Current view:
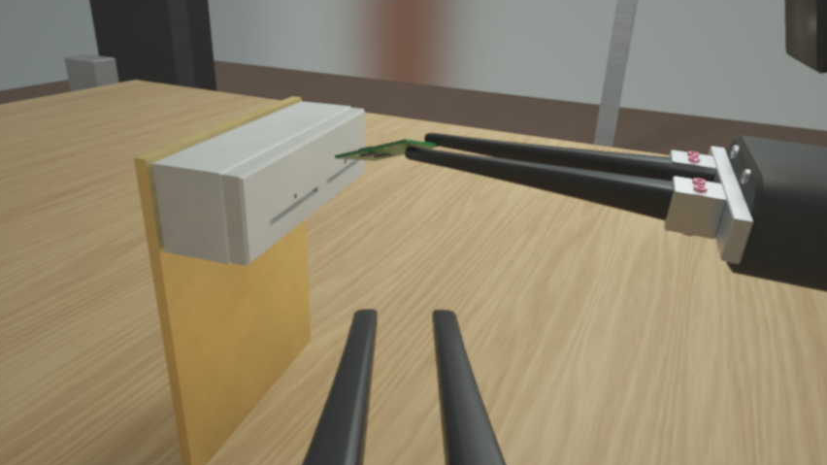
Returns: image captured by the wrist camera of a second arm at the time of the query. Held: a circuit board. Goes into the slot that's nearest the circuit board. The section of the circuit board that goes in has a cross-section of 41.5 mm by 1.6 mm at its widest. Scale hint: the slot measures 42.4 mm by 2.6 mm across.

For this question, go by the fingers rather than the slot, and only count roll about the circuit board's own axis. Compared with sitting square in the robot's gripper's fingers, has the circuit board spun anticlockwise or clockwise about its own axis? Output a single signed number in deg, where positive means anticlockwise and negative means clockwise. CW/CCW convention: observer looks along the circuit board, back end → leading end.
-17
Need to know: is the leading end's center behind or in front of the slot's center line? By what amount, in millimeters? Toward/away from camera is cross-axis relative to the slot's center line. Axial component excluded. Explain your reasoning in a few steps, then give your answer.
Leading end at (355, 158), slot at (345, 169)
Gap along the axis ≈ 11.2 mm
Pushed straight in, it lands at (333, 155)
Its miss has a component of 12.9 px toward the viewer
Scale that way ≈ 0.81 px/mm
Offset = 12.9 / 0.81 = 15.9 mm
Final answer: In front, 15.9 mm
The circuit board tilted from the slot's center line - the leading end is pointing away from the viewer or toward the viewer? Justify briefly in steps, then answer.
If it were straight, the circuit board would be seen about 69° from end-on
It's seen about 64° from end-on
Its back end leans 69 - 64 = 5° toward the viewer, so its leading end points away from the viewer
Final answer: Away
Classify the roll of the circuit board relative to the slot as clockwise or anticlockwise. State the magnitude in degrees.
Clockwise, 18°
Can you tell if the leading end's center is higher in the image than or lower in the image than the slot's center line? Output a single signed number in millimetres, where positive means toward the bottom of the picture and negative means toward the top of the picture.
-5.8
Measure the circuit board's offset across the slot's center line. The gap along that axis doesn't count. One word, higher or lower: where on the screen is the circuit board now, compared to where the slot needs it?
higher
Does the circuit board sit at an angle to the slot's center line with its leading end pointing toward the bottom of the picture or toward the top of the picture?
Down
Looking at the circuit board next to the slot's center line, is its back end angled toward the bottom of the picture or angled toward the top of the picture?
Up
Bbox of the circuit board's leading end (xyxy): [334, 155, 374, 161]
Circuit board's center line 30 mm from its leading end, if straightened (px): (417, 166)
